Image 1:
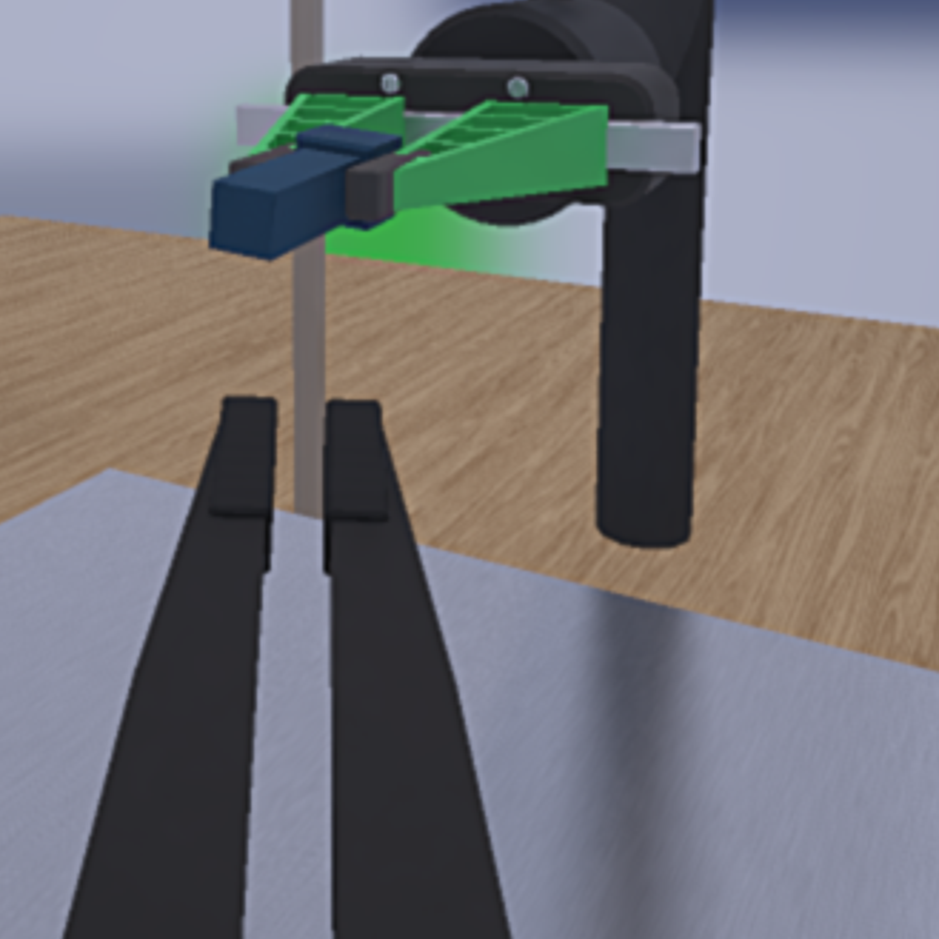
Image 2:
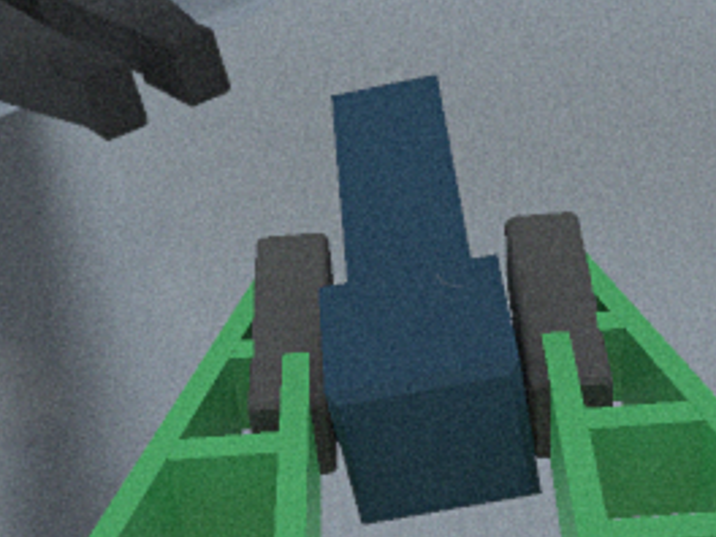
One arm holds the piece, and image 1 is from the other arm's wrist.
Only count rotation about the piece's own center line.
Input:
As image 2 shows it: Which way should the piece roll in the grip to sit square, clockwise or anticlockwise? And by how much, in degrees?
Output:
Clockwise, 6 degrees
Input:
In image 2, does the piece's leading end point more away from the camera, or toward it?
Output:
Away
